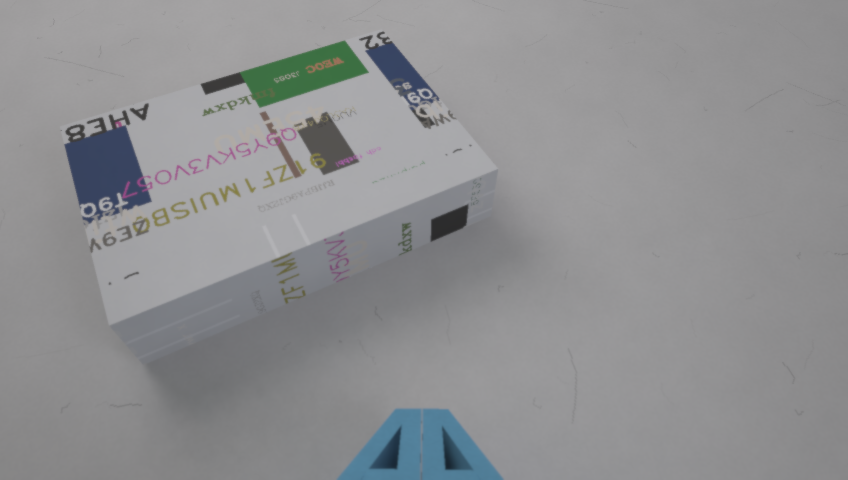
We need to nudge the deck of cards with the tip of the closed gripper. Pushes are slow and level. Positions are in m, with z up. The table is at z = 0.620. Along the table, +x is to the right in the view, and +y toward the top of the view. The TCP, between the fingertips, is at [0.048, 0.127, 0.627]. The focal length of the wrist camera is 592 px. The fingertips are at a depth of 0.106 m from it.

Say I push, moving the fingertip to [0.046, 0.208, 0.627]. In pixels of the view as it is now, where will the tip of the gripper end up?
[414, 139]

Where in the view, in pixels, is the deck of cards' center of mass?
[280, 172]

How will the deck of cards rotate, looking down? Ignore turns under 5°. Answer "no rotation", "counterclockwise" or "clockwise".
counterclockwise

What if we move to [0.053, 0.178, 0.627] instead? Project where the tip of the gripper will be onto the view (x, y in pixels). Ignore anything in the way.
[444, 229]

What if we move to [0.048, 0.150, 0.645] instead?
[422, 293]
